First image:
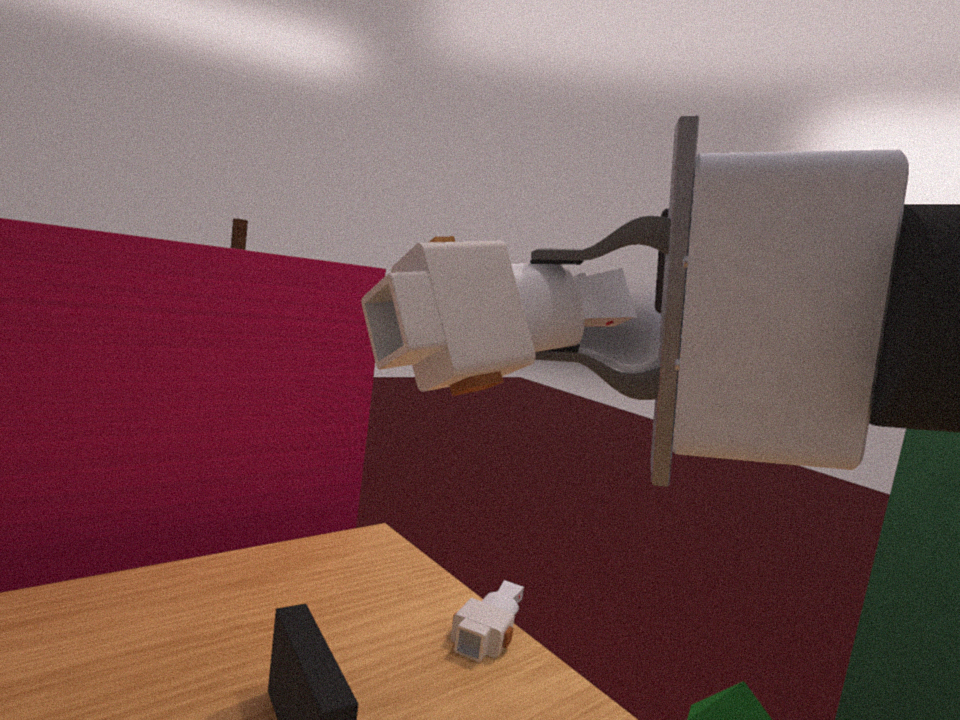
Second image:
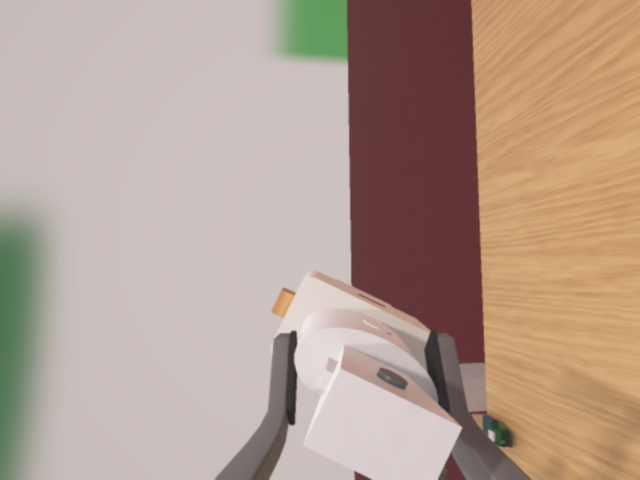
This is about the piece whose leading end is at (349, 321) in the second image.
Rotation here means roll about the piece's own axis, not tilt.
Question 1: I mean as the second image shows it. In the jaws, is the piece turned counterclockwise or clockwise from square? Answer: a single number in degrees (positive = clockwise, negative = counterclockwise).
26

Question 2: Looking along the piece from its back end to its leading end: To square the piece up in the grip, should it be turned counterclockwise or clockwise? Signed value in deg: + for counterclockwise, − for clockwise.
26
